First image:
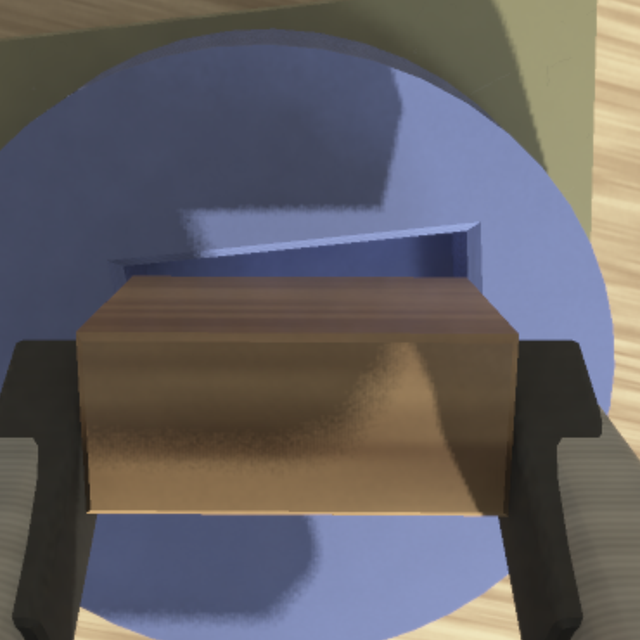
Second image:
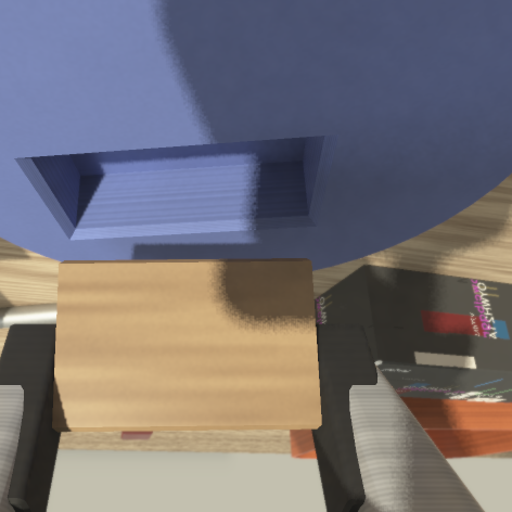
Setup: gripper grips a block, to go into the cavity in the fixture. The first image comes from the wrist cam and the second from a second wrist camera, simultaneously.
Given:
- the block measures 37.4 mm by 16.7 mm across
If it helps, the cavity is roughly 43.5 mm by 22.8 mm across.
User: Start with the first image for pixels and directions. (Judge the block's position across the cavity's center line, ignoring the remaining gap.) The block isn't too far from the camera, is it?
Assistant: No, it isn't.

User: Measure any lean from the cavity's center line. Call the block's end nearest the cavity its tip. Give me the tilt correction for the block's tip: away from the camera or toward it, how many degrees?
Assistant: Toward the camera, 11°

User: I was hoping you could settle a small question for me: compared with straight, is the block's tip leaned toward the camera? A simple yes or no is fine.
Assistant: No

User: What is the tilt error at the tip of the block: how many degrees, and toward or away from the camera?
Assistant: 11° away from the camera

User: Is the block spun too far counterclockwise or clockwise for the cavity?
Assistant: Clockwise
